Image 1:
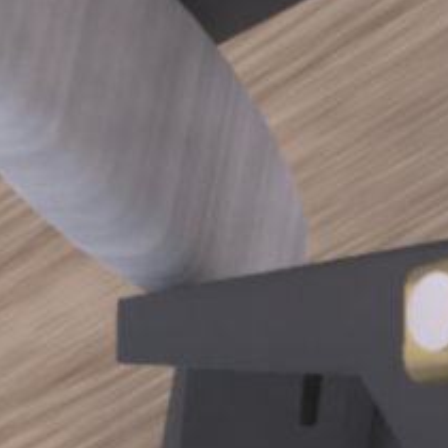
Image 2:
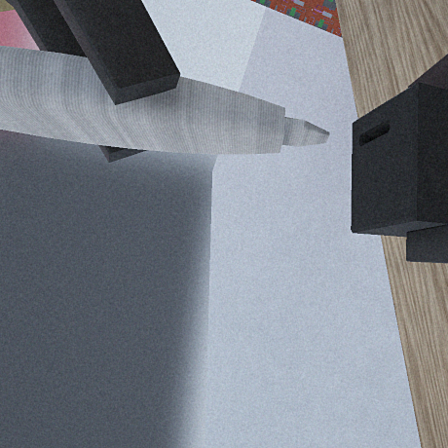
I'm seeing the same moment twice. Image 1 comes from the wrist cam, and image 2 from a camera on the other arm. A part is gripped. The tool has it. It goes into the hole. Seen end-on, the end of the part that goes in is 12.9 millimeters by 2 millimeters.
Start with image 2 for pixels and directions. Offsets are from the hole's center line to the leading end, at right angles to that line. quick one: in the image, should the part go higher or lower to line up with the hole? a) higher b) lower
a

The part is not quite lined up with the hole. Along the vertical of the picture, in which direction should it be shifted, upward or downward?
Upward

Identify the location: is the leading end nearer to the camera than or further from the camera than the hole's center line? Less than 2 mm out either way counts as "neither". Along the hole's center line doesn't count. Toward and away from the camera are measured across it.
further

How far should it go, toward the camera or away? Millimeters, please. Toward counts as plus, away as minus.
+9.1 mm

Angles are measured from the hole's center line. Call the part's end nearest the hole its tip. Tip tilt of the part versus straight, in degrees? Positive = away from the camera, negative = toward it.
-14°

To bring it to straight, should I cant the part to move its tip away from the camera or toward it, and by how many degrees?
Tip away from the camera, 14°

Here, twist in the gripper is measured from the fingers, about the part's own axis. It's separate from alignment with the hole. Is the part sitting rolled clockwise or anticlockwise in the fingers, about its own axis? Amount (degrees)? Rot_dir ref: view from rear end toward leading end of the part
clockwise, 4°
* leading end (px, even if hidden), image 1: (304, 296)
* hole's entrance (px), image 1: (313, 375)
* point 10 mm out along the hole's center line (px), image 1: (279, 372)
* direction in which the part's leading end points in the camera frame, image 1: [0.47, 0.24, 0.85]
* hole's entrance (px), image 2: (373, 133)
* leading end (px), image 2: (327, 137)
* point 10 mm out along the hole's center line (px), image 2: (326, 124)
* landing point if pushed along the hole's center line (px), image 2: (353, 142)
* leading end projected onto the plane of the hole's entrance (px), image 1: (323, 300)
